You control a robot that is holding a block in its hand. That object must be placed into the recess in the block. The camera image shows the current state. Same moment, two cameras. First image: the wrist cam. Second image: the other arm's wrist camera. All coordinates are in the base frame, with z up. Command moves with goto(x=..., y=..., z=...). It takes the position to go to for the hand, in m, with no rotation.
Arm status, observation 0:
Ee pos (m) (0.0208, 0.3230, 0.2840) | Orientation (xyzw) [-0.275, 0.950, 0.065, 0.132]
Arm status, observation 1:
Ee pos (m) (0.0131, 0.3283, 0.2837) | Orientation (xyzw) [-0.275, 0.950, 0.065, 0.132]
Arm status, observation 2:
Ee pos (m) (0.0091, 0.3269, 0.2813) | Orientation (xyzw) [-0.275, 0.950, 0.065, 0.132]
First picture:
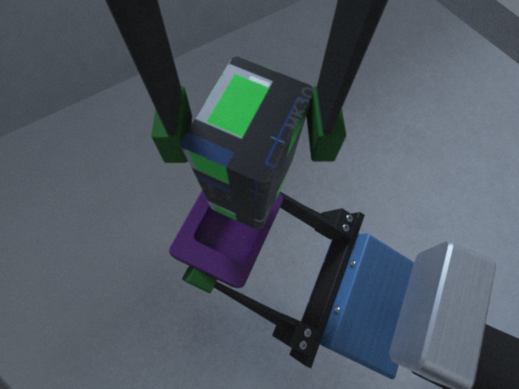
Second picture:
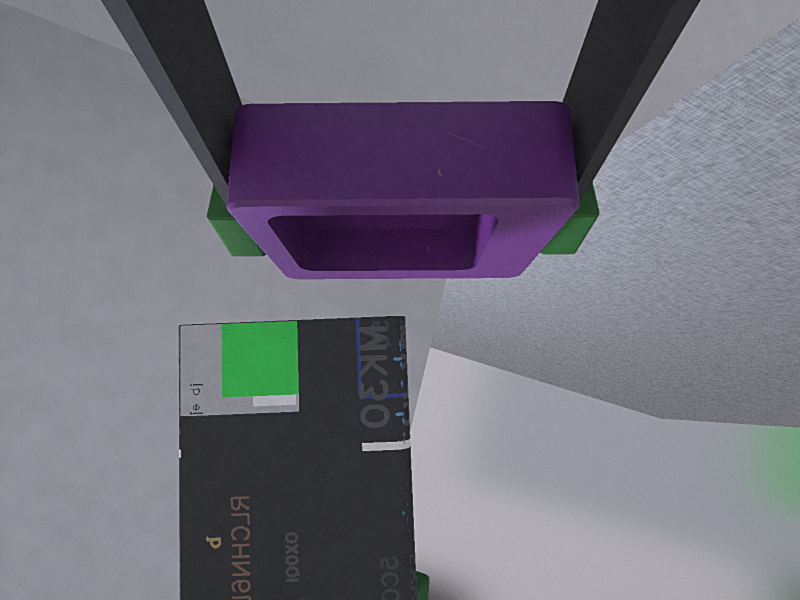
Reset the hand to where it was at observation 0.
goto(x=0.0208, y=0.3230, z=0.2840)
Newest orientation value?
[-0.275, 0.950, 0.065, 0.132]
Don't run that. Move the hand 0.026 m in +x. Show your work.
Now at (0.0091, 0.3269, 0.2813)
Move by (0.0260, 0.0000, 0.0000)
x: 0.0091 + 0.0260 = 0.0351
y: 0.3269 + 0.0000 = 0.3269
z: 0.2813 + 0.0000 = 0.2813
Final answer: goto(x=0.0351, y=0.3269, z=0.2813)
